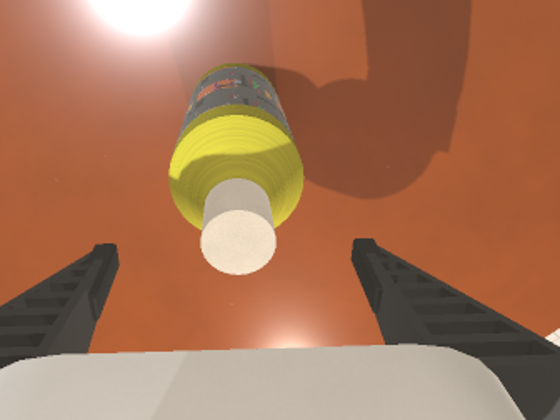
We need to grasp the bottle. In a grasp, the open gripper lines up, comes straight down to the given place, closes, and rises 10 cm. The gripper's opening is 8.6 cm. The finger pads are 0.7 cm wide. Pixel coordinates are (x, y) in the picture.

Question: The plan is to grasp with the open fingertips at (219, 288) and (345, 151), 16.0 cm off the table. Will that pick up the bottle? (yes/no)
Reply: no
